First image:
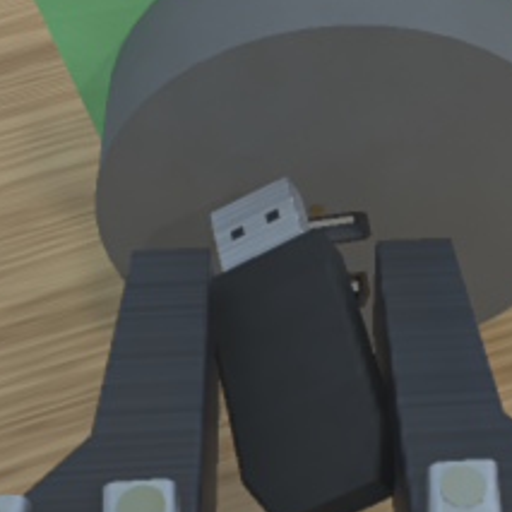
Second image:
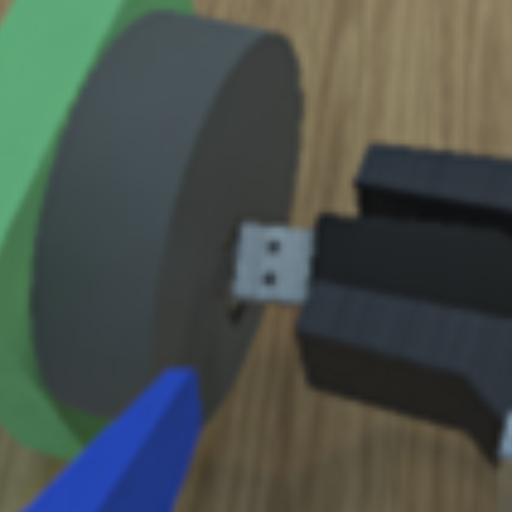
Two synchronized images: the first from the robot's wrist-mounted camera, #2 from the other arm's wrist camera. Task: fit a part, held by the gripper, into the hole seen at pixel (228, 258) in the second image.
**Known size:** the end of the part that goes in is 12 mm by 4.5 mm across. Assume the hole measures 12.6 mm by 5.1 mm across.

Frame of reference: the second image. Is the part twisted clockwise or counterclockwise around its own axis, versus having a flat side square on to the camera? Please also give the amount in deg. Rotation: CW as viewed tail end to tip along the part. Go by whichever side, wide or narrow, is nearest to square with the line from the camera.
Unclear from this view: probably between 32° clockwise and 1° clockwise. I'd look again from closer, or from another side.
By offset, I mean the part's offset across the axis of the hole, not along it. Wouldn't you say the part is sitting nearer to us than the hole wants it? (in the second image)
Yes
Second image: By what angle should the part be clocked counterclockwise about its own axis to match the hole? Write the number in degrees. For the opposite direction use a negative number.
-15
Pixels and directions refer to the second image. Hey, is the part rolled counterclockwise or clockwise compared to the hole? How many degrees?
15° counterclockwise
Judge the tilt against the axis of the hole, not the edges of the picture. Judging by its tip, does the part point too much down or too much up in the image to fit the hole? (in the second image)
down
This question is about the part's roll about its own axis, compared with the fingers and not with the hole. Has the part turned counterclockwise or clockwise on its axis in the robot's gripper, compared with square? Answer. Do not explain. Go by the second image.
Counterclockwise
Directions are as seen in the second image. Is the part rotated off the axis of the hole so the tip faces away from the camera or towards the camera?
Towards
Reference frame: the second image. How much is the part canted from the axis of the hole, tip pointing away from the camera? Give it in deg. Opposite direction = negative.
-6
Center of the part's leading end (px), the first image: (254, 203)
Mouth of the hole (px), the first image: (323, 231)
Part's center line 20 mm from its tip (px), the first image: (284, 317)
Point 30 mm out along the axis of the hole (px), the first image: (334, 398)
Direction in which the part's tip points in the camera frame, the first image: [-0.27, -0.76, 0.59]
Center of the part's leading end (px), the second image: (238, 262)
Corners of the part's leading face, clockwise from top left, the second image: (241, 223), (245, 230), (236, 301), (231, 296)
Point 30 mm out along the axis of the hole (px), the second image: (391, 300)
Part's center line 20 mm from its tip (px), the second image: (360, 274)
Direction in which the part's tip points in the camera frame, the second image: [-1.00, -0.10, 0.00]
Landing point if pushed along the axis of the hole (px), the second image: (201, 253)
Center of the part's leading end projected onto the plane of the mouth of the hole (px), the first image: (254, 169)
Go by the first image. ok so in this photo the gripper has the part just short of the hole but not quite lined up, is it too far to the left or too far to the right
too far to the left
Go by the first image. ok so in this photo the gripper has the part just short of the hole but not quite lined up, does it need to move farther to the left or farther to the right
farther to the right
